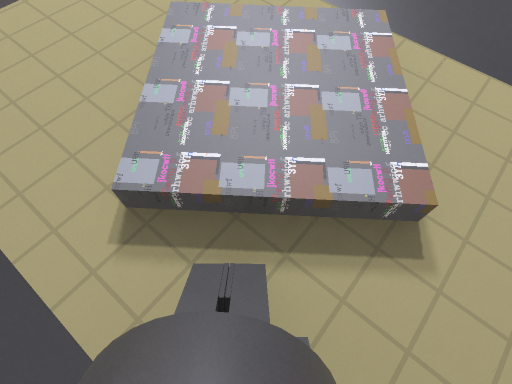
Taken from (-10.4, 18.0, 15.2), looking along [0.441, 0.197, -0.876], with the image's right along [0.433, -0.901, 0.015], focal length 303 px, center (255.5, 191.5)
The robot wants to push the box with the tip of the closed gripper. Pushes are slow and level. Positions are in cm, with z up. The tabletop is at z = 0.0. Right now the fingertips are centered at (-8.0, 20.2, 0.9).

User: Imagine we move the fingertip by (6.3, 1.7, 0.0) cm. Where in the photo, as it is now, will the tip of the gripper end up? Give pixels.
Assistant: (254, 166)

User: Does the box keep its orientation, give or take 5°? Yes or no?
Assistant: Yes

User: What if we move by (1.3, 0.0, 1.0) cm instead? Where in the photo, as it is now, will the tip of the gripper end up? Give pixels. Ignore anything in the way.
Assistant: (241, 249)

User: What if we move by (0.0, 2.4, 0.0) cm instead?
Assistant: (185, 258)
